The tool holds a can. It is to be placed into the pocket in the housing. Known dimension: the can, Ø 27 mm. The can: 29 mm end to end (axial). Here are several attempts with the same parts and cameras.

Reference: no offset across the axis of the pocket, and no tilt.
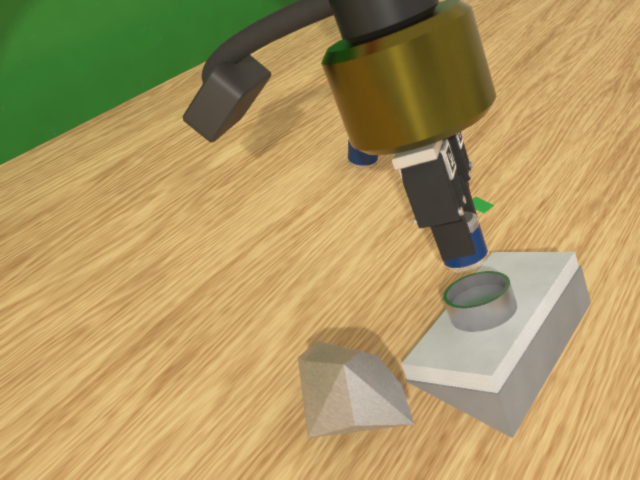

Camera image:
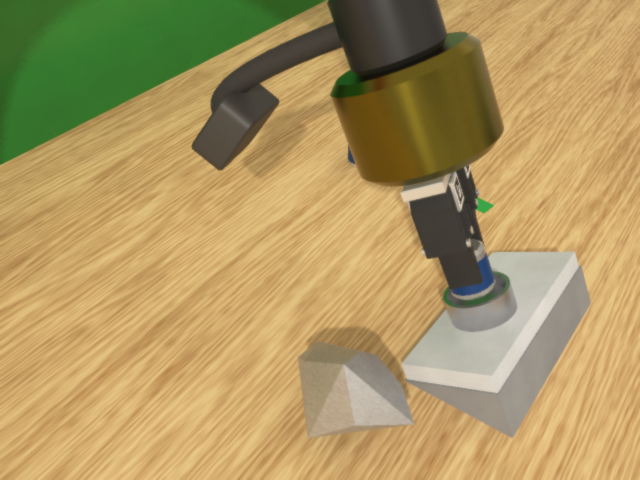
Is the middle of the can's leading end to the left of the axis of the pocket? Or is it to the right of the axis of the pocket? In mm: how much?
1.2 mm left

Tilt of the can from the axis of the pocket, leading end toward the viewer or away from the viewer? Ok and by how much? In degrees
0.1° away

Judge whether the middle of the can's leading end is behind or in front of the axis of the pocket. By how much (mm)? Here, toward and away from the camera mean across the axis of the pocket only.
3.7 mm in front

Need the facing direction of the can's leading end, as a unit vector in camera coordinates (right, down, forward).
[0.35, 0.86, 0.36]

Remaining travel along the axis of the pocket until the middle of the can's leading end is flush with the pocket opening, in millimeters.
2.3 mm
